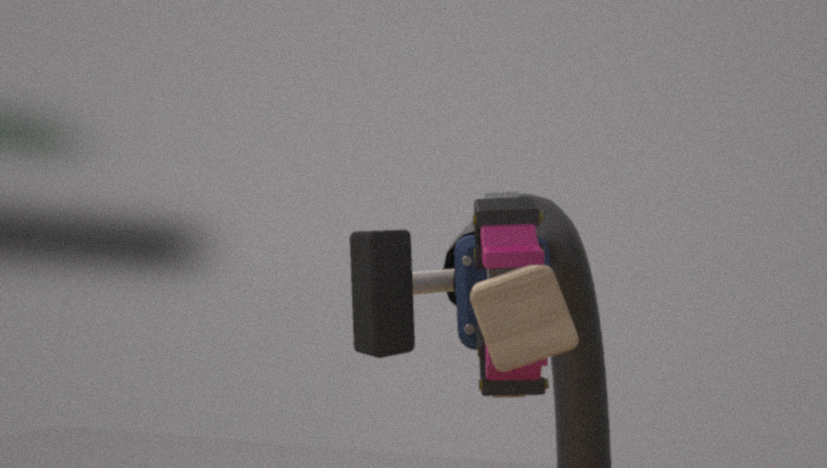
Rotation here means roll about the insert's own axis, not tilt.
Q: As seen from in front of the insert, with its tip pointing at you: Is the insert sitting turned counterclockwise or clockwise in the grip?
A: Counterclockwise
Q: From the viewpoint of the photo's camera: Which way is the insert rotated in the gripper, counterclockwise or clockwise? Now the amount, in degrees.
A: Counterclockwise, 18°
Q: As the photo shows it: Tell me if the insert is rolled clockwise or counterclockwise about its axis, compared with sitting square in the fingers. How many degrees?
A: Counterclockwise, 18°
